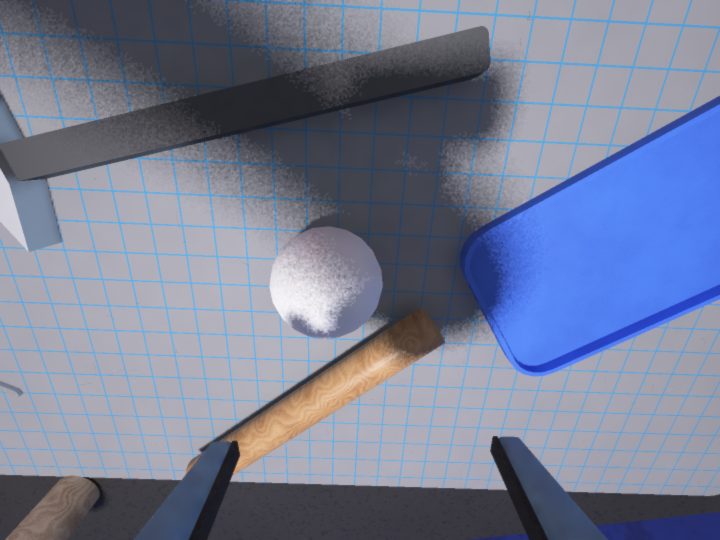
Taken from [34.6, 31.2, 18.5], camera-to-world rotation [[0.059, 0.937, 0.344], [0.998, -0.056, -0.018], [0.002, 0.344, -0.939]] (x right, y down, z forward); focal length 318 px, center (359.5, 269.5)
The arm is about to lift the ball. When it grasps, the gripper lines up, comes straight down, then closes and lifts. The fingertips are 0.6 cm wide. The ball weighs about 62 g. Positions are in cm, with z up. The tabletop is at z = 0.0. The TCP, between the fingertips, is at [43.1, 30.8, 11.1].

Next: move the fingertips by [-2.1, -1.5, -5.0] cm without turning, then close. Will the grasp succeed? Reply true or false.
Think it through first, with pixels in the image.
Open fingertips: [236, 313] and [415, 310]
Their height above the table: 6.2 cm
Way in: clear.
Between the pads: nothing. They close 0.3 cm short of it.
Answer: false

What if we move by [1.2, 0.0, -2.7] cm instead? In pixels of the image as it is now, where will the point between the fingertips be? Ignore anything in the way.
[365, 409]

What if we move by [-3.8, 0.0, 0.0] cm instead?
[357, 339]

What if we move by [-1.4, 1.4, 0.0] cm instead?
[410, 407]
